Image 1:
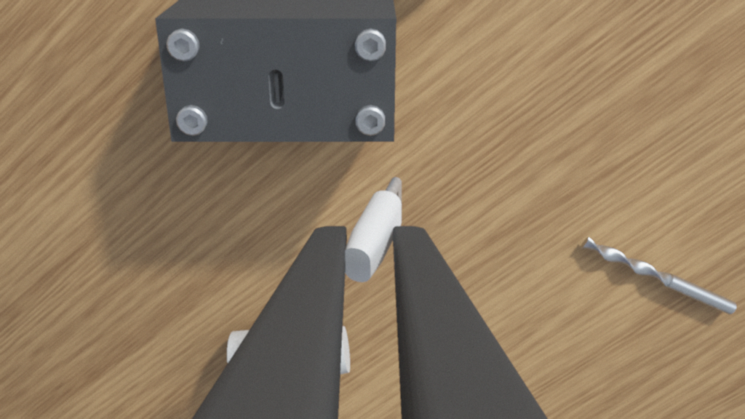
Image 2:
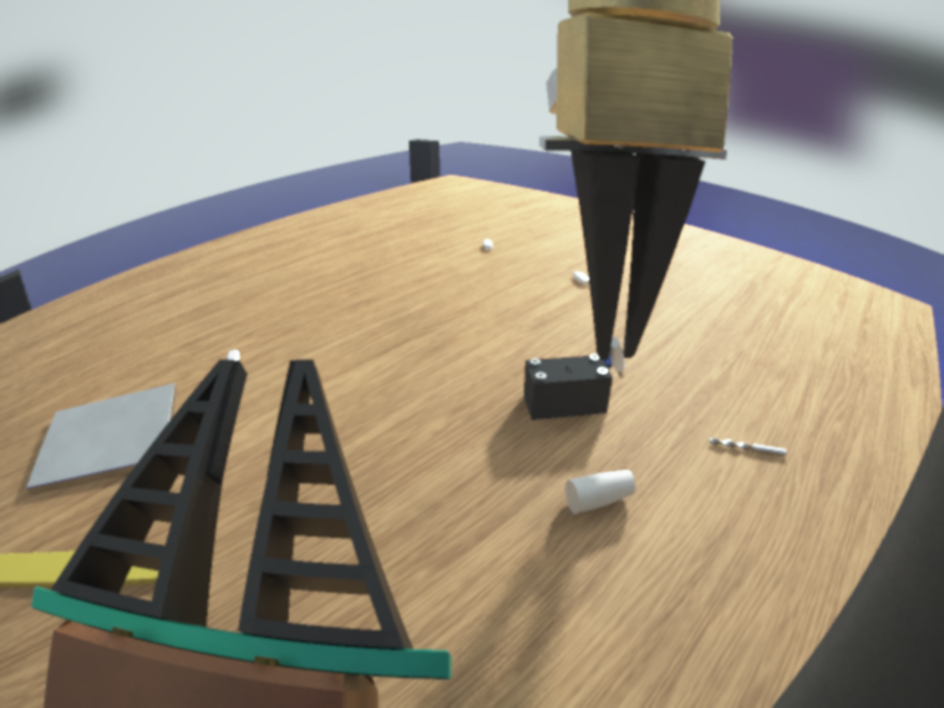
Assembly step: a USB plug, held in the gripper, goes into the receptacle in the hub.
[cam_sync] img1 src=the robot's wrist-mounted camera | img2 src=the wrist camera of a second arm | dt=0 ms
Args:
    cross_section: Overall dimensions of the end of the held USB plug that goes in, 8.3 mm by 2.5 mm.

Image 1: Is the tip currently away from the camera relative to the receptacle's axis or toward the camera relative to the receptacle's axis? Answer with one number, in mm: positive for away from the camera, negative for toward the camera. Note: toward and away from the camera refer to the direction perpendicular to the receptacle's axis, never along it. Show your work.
Image 1: tip at (396, 192), receptacle at (276, 89)
Image 2: tip at (620, 373), receptacle at (568, 369)
Let g be the gap along the axis, d the offset away from image 1's camera, and s the offset to the right in image 1
s ≈ 29.2 mm
In image 1 it looks 10.9 mm out along the axis: 0.32 g + 0.91 d - 0.27 s = 10.9
In image 2 it looks 0.5 mm out along the axis: 0.85 g - 0.52 d + 0.1 s = 0.5
Solving: g = 8.0 mm, d = 17.8 mm
So: 17.8
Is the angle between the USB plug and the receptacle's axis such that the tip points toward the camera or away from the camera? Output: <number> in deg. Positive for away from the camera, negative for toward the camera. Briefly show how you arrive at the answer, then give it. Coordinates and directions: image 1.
Tip at (396, 192)
20 mm back along its center line: (368, 245)
If it were straight, that would be at (400, 234)
The difference has a component of 17.1 px away from the camera
At about 4.35 px/mm, that's 17.1 / 4.35 = 3.9 mm
Its tail end leans asin(3.9 / 20) = 11° that way, so its tip points toward the camera
So: -11
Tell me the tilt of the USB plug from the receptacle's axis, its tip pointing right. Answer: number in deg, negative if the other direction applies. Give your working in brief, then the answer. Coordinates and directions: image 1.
Tip at (396, 192)
20 mm back along its center line: (368, 245)
If it were straight, that would be at (400, 234)
The difference has a component of 29.5 px left
At about 4.94 px/mm, that's 29.5 / 4.94 = 6.0 mm
Its tail end leans asin(6.0 / 20) = 17° that way, so its tip points right
So: 17
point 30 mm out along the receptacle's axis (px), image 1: (257, 137)
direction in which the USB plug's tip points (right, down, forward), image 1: [0.32, -0.56, 0.77]
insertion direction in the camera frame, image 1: [0.00, -0.44, 0.90]
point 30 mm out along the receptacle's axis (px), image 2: (571, 327)
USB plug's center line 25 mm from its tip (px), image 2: (614, 344)
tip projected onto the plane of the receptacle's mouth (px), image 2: (618, 385)
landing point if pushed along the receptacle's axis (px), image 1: (395, 177)
